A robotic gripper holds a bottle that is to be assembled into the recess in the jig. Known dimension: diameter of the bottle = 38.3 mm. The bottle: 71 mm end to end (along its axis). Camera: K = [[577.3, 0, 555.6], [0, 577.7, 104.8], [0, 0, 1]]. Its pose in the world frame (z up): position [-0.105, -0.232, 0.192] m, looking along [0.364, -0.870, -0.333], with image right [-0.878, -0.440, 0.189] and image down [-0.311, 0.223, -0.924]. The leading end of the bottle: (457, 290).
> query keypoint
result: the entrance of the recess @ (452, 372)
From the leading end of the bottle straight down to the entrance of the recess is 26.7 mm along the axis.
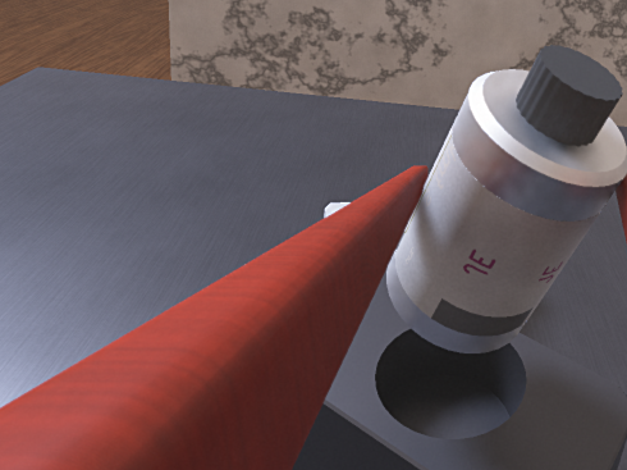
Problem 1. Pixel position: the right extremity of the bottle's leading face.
(517, 310)

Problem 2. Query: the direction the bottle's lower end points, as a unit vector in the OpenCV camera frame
[-0.44, 0.78, 0.45]

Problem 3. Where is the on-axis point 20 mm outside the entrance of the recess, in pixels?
(462, 314)

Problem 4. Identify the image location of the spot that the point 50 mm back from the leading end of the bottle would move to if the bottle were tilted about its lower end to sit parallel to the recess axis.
(485, 113)

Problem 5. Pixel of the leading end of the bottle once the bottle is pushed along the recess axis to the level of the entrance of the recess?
(444, 370)

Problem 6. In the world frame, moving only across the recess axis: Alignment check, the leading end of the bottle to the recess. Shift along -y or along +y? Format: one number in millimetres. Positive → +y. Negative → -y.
-0.7

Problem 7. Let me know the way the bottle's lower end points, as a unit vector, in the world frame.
[0.31, -0.02, -0.95]

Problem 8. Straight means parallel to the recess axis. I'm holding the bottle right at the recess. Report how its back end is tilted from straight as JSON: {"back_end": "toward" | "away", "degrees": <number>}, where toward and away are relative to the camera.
{"back_end": "toward", "degrees": 10}

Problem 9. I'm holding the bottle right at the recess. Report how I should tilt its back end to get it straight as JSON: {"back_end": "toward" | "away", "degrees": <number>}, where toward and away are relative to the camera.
{"back_end": "away", "degrees": 10}

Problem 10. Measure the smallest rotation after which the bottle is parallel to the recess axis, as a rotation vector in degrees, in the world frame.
[1, 18, 0]

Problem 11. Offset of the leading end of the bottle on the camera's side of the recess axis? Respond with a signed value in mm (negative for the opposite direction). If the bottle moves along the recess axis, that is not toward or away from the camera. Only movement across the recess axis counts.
-0.5

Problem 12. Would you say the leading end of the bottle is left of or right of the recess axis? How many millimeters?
left, 2.4 mm

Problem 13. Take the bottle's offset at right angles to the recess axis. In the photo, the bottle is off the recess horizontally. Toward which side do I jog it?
The right side

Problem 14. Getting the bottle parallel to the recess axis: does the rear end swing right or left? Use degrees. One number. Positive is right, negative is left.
-15

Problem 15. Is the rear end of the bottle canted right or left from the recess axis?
right

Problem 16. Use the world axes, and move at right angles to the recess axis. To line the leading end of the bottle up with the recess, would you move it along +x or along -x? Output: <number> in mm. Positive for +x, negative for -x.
-2.3

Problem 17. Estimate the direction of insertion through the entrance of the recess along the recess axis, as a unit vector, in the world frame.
[0.00, 0.00, -1.00]

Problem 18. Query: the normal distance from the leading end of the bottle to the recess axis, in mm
2.5 mm
